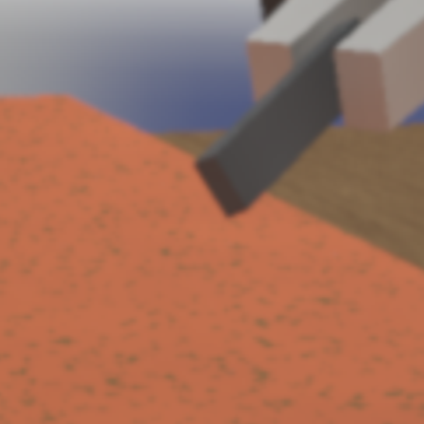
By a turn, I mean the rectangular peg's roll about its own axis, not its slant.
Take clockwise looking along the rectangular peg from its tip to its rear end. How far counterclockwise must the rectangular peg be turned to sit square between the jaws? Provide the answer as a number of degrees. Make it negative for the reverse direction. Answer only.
-26
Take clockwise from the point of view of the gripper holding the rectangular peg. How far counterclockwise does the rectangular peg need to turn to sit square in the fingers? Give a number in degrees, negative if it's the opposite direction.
26
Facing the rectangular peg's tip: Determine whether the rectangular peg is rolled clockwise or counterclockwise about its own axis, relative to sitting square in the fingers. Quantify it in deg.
Counterclockwise, 26°
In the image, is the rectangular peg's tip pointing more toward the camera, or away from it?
Toward
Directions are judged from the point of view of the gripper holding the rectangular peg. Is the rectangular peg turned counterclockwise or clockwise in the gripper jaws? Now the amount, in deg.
Clockwise, 26°
